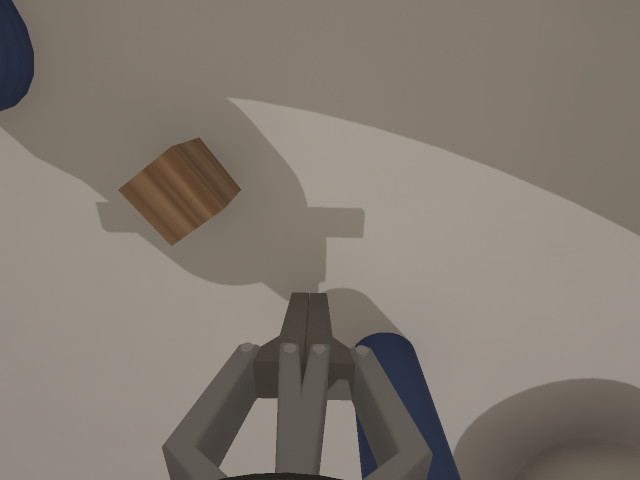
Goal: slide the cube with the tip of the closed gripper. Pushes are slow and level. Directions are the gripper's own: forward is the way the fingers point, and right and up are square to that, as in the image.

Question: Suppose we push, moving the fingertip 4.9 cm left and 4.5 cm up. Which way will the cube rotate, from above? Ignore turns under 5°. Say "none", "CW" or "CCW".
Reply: CW

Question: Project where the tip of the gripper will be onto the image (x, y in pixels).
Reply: (193, 217)

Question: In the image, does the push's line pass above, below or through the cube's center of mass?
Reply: Below it
